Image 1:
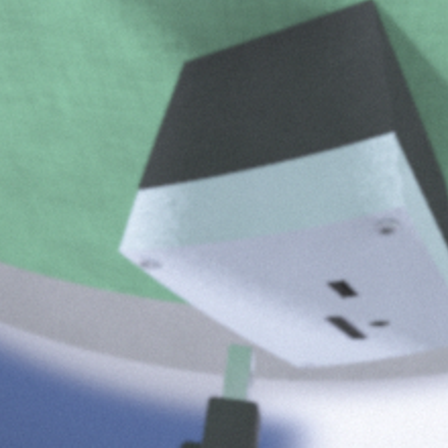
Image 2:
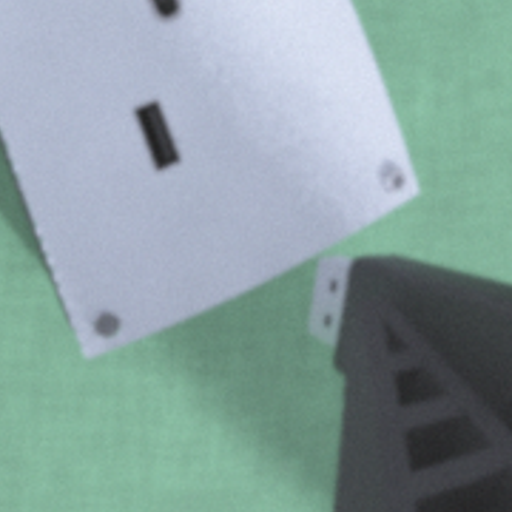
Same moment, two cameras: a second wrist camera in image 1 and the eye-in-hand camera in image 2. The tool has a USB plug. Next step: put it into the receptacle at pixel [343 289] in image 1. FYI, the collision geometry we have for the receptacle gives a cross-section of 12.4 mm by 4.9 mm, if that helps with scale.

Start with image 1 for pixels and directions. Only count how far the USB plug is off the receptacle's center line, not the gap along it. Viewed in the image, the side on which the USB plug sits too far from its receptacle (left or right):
Left

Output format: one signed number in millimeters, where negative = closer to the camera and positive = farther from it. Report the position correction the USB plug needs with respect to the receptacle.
25
